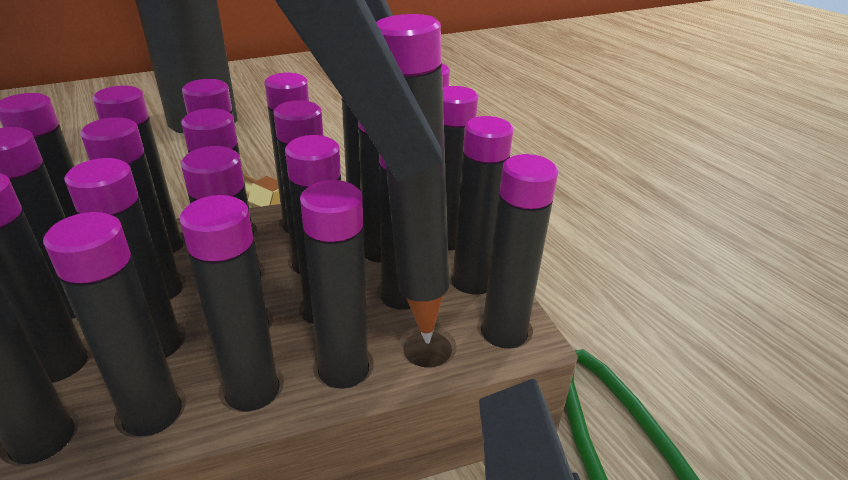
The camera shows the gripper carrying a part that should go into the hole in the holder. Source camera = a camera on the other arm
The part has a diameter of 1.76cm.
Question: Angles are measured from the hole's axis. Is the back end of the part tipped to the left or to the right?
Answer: left
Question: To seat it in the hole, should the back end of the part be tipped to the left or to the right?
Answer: right
